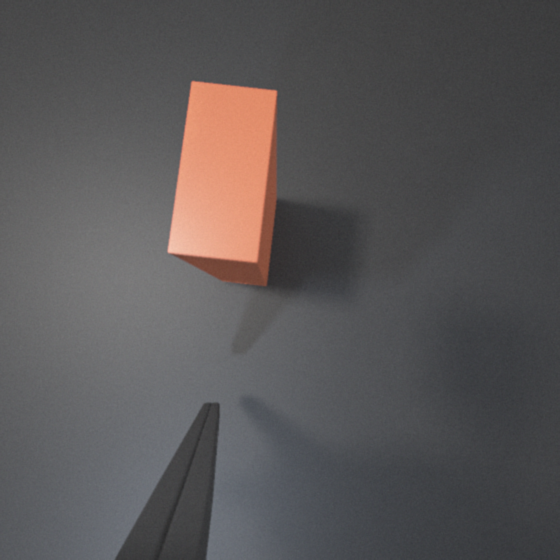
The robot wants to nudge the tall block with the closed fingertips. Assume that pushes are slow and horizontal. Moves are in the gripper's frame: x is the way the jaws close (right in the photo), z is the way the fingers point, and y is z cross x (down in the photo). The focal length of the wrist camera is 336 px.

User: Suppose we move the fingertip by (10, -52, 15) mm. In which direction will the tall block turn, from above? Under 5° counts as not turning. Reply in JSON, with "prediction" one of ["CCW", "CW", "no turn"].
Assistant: {"prediction": "no turn"}

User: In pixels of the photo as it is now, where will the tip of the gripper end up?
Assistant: (238, 263)

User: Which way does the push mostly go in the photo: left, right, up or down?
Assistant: up

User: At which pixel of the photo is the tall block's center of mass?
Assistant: (241, 216)
